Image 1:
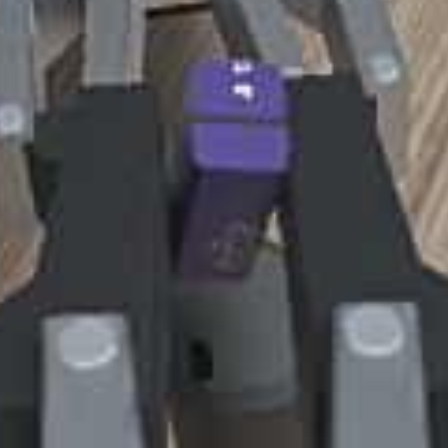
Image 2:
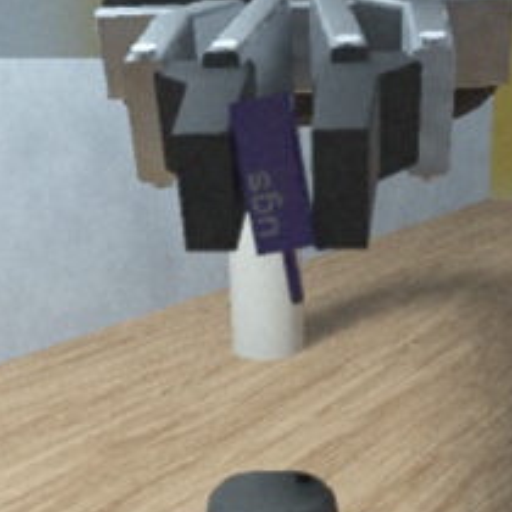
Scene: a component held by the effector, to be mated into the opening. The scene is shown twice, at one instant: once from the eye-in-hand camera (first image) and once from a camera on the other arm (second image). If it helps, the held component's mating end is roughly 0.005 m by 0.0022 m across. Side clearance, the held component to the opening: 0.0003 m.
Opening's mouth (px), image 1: (201, 360)
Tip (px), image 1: (197, 265)
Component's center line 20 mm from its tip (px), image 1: (222, 175)
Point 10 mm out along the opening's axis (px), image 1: (198, 328)
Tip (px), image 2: (298, 302)
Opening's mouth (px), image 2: (303, 478)
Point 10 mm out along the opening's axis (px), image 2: (302, 420)
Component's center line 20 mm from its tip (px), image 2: (275, 177)
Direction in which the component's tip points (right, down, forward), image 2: [0.19, 0.96, 0.22]
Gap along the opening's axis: 30 mm
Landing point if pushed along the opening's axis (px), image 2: (300, 475)
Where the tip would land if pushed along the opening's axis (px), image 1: (205, 369)
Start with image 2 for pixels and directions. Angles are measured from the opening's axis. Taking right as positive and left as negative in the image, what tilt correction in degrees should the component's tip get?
-10°
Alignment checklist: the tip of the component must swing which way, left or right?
left
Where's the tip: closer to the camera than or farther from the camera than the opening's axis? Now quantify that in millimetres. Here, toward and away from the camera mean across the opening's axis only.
1 mm farther
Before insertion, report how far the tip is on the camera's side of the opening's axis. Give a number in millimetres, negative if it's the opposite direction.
-1
